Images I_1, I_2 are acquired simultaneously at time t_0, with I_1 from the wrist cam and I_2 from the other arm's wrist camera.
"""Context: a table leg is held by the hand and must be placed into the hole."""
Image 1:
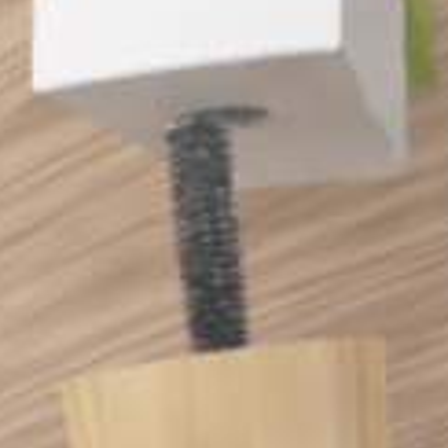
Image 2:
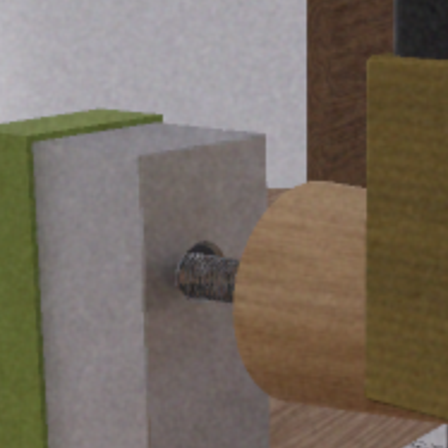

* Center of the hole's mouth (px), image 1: [226, 119]
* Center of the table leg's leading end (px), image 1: [197, 125]
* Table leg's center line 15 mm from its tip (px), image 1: [213, 293]
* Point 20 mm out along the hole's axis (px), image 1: [233, 347]
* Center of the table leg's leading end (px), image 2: [189, 274]
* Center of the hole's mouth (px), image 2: [202, 272]
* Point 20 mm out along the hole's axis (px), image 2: [309, 293]
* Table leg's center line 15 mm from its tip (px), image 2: [275, 287]
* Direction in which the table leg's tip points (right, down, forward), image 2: [-0.66, -0.21, 0.72]
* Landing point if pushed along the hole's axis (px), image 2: [188, 274]
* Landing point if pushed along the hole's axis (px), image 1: [197, 122]
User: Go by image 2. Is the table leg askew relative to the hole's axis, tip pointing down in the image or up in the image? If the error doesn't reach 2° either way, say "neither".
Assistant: neither
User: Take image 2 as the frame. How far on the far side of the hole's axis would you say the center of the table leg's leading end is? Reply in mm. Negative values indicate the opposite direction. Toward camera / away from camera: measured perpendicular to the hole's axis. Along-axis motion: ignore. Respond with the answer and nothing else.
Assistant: -2
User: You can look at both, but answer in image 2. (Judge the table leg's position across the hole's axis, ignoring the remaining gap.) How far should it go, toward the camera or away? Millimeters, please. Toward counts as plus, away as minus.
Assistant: -2 mm
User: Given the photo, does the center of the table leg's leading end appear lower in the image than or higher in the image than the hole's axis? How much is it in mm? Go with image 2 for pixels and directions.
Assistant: 1 mm lower
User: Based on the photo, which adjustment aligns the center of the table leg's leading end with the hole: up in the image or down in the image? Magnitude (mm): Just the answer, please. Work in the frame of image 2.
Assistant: 1 mm up
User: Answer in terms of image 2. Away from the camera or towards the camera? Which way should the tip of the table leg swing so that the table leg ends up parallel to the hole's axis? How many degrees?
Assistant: 3.7° away
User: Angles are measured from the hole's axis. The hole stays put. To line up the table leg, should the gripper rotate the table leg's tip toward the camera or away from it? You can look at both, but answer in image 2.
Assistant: Rotate the tip 3.7° away from the camera.
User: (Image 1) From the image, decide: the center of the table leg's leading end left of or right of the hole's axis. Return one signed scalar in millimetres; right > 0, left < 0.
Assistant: -3
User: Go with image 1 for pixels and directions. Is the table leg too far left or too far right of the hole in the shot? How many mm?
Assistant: Left, 3 mm
